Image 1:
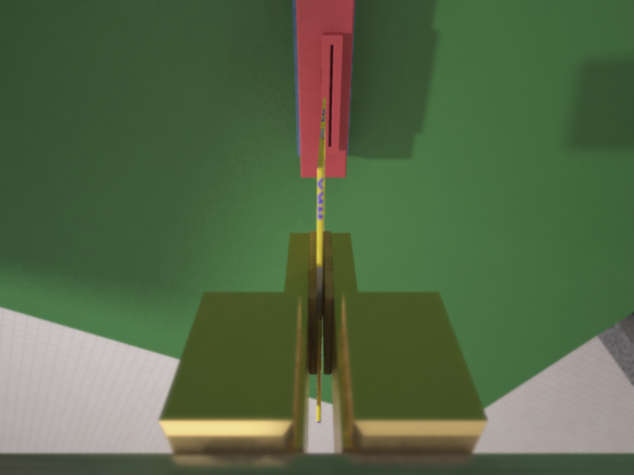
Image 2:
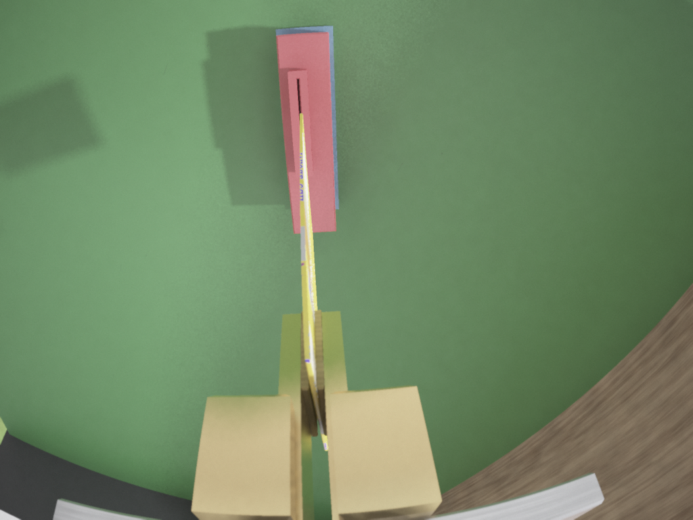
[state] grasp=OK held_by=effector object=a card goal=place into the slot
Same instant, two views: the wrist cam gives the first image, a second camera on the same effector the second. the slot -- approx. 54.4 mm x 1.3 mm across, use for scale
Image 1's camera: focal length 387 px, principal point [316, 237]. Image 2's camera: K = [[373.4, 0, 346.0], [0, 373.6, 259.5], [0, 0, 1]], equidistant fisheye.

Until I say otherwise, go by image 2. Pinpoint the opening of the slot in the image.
[300, 125]
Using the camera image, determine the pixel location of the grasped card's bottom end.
[306, 181]
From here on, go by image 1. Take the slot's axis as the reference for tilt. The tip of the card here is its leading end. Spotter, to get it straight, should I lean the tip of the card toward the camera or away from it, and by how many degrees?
Toward the camera, 11°
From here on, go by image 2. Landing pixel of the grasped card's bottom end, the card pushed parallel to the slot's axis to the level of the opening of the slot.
[309, 124]
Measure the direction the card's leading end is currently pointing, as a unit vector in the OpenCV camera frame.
[-0.10, -0.72, 0.69]
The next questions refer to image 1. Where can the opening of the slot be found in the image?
[331, 100]
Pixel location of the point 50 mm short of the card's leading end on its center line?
[322, 230]
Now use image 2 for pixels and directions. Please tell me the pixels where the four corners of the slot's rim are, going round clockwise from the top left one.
[296, 80], [298, 80], [304, 168], [302, 168]
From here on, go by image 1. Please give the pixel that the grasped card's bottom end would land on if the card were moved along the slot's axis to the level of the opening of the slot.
[321, 101]
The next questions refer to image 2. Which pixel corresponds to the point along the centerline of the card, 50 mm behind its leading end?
[311, 288]
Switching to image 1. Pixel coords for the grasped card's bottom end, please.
[323, 173]
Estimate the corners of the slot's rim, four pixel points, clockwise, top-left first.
[330, 47], [333, 47], [331, 145], [328, 145]
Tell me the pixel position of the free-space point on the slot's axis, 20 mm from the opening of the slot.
[332, 113]
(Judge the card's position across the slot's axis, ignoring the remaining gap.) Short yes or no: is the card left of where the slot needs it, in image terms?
Yes
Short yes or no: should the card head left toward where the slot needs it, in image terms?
No
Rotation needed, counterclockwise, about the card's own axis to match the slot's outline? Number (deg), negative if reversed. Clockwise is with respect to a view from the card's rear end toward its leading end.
0
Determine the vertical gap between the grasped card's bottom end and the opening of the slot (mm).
82.9 mm
